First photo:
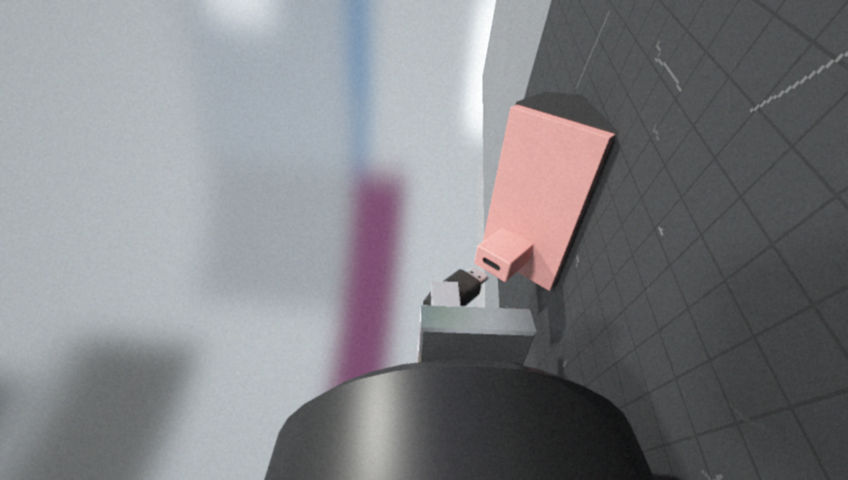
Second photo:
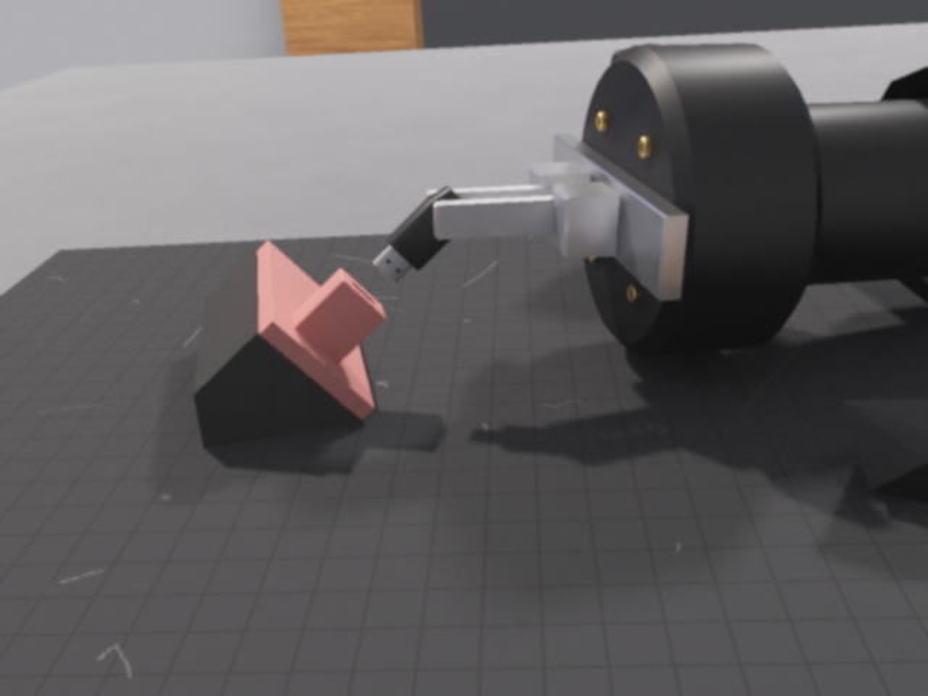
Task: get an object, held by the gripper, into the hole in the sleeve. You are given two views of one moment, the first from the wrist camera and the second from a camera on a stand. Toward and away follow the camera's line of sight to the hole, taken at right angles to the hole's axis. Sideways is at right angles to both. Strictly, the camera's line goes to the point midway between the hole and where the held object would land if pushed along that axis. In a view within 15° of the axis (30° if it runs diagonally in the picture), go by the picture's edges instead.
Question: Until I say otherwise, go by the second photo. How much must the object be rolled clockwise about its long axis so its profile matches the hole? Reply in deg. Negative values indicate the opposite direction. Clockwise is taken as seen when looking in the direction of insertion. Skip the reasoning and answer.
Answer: 0
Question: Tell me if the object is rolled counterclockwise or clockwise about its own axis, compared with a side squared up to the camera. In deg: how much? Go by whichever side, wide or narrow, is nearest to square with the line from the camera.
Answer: Counterclockwise, 18°
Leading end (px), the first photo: (480, 272)
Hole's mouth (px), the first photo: (491, 264)
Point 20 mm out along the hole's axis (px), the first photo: (461, 288)
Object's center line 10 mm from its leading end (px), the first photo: (464, 285)
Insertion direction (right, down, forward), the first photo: [0.68, -0.42, 0.60]
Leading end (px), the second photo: (383, 273)
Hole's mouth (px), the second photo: (363, 293)
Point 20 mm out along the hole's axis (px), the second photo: (417, 241)
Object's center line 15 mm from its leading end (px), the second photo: (423, 233)
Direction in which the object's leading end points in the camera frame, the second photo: [-0.71, 0.69, 0.14]
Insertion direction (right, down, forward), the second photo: [-0.72, 0.68, 0.14]
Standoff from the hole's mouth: 8 mm
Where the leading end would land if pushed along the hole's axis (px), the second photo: (363, 293)
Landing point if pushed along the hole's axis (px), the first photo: (491, 264)
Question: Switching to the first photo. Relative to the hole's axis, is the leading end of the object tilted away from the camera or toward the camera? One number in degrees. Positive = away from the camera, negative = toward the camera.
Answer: 0
